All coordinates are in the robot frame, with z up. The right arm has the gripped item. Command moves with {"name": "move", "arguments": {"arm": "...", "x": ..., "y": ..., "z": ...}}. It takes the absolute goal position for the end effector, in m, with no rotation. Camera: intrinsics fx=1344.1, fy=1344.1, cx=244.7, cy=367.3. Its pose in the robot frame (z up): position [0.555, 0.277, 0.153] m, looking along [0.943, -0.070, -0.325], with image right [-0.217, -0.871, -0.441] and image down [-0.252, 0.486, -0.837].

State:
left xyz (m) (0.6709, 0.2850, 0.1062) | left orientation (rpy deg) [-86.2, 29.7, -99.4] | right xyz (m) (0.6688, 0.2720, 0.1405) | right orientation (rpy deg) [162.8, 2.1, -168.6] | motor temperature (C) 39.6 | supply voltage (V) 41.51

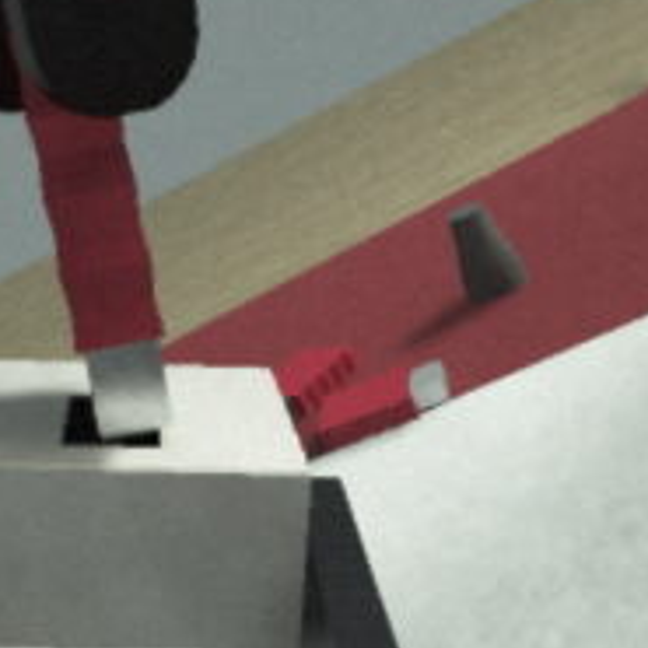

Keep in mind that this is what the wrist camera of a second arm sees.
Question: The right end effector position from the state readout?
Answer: (0.6688, 0.2720, 0.1405)
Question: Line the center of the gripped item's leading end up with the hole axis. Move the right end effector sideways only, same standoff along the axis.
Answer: {"name": "move", "arguments": {"arm": "right", "x": 0.6691, "y": 0.2736, "z": 0.1414}}
